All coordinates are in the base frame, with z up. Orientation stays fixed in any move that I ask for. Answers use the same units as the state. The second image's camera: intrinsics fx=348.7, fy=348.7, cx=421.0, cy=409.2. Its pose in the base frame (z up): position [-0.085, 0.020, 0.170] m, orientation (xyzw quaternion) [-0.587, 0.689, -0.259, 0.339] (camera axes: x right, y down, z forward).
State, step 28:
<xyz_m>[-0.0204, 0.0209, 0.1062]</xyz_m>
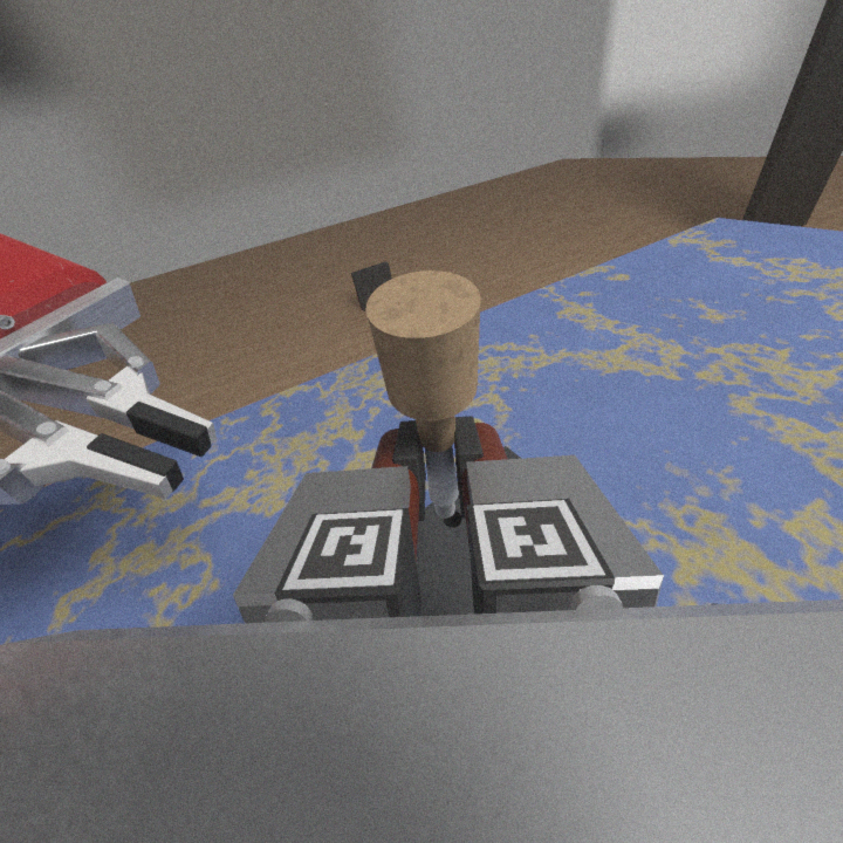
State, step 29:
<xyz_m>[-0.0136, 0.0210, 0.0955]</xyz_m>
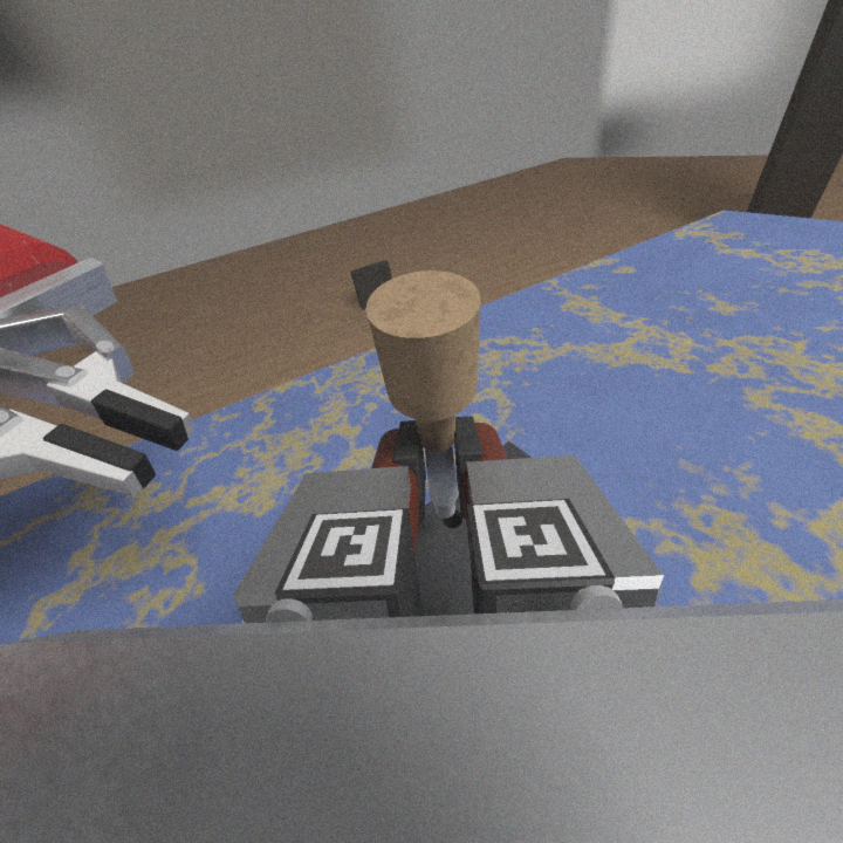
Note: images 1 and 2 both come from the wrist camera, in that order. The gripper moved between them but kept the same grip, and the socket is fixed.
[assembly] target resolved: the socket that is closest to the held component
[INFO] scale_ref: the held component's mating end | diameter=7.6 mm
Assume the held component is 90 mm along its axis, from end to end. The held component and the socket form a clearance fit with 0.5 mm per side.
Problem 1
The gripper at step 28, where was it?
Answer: [-0.0204, 0.0209, 0.1062]
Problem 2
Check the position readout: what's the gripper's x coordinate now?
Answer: -0.0136
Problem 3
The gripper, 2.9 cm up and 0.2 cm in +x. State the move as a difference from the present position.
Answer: [0.0020, 0.0000, 0.0290]
